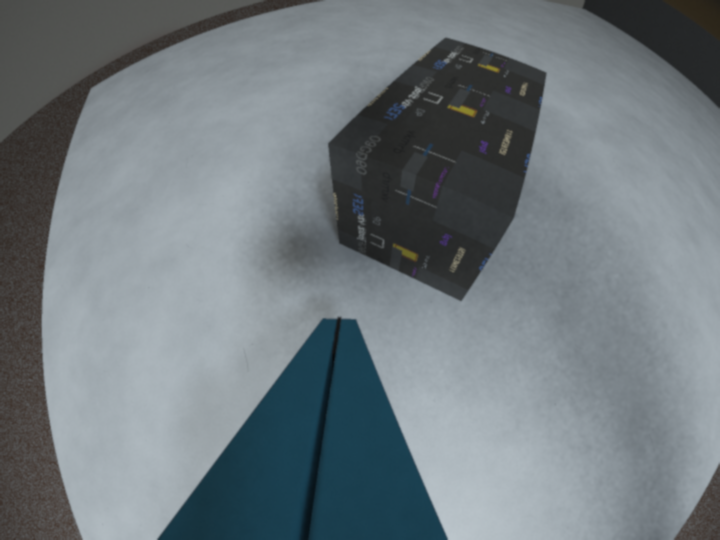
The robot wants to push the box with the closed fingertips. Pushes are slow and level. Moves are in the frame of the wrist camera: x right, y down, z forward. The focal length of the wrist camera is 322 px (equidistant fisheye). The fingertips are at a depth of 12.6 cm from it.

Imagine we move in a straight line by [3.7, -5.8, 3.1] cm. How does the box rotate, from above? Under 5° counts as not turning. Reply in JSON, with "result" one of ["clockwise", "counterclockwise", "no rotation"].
{"result": "no rotation"}

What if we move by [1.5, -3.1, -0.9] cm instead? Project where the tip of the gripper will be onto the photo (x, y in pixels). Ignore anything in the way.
[378, 255]

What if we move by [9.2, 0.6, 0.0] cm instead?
[545, 341]

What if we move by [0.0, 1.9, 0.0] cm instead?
[340, 379]

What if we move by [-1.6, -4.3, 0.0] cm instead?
[300, 227]
